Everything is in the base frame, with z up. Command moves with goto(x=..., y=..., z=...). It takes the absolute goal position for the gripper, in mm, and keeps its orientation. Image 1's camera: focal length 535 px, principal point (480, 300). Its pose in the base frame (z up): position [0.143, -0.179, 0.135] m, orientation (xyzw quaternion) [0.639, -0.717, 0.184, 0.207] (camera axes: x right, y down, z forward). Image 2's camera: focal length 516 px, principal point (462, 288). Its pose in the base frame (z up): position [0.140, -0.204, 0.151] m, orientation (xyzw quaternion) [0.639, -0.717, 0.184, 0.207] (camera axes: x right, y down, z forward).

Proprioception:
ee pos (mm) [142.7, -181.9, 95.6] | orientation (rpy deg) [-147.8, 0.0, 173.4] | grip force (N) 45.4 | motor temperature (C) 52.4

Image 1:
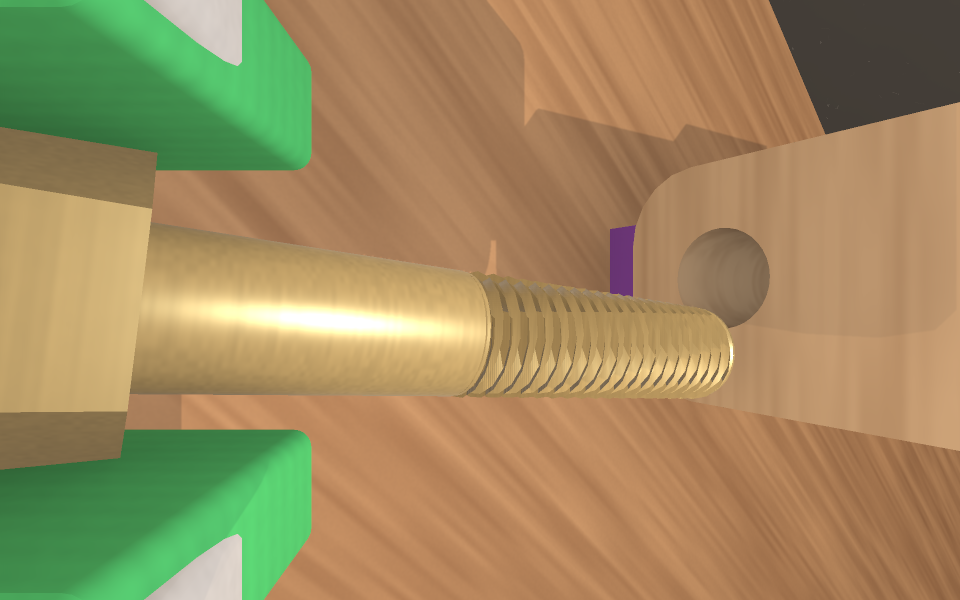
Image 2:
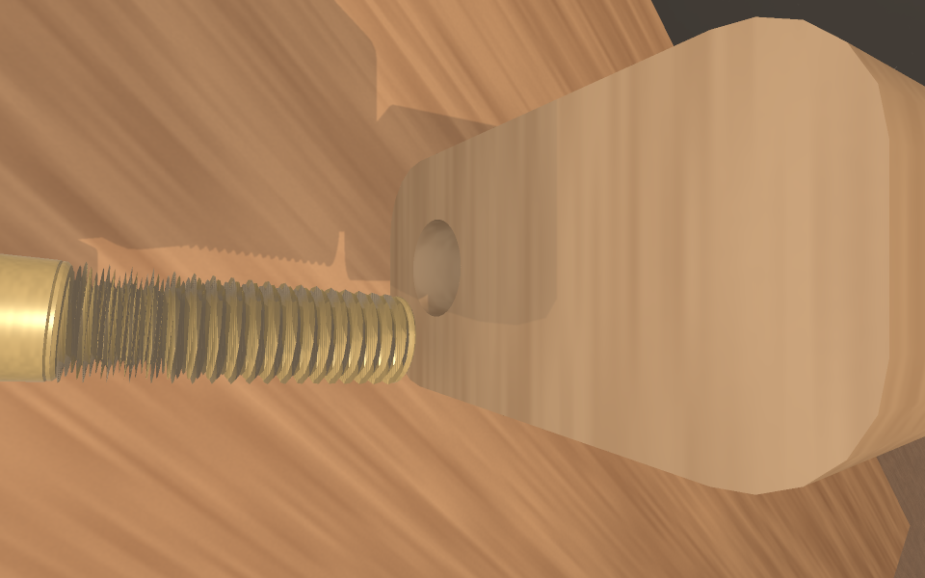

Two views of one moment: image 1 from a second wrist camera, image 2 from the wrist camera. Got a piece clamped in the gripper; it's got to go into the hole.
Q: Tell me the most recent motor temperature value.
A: 52.4 C
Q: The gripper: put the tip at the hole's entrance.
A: goto(x=150.2, y=-187.9, z=95.3)
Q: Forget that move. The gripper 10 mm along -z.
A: goto(x=142.7, y=-181.9, z=85.6)
